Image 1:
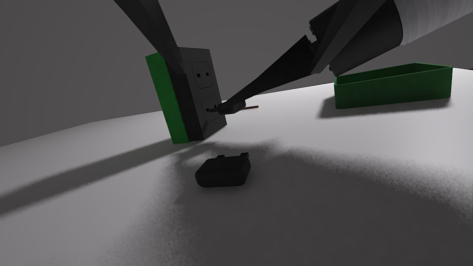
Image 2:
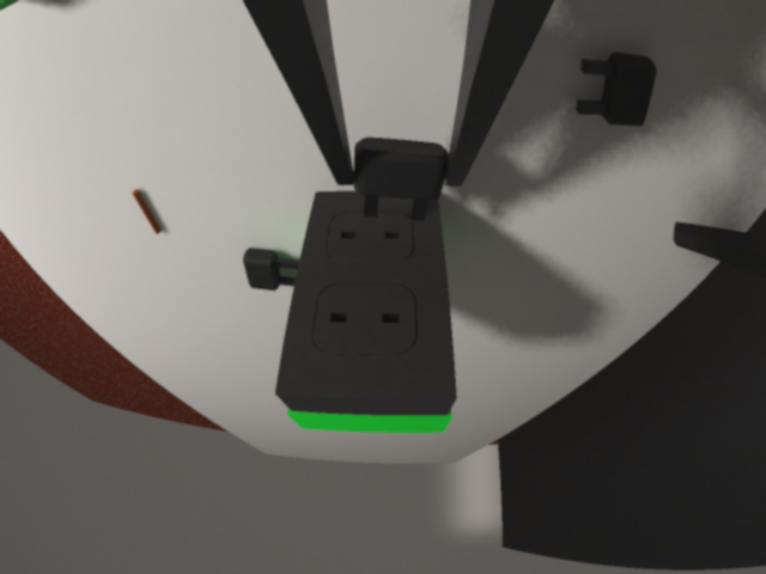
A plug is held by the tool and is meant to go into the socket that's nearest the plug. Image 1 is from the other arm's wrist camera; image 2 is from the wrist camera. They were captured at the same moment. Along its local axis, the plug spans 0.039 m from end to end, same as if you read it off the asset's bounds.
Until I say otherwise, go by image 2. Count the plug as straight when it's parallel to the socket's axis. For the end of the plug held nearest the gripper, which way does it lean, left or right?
right
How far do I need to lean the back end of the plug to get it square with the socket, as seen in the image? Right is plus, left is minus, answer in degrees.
-5°
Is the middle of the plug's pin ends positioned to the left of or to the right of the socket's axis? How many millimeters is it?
11.8 mm right
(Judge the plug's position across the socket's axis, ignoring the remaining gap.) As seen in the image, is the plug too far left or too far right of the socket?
Too far right
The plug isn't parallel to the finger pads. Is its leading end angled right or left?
left
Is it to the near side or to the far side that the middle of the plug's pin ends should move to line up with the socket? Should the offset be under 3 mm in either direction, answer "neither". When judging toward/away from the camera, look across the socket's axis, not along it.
neither
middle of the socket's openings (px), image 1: (211, 108)
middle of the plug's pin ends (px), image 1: (215, 108)
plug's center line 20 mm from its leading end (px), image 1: (227, 107)
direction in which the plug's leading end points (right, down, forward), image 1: [-0.85, 0.05, 0.52]
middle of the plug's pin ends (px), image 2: (394, 216)
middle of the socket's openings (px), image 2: (370, 234)
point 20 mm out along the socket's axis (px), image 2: (368, 204)
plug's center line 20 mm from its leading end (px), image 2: (398, 183)
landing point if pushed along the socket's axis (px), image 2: (394, 235)
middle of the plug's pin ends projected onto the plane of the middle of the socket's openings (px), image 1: (207, 109)
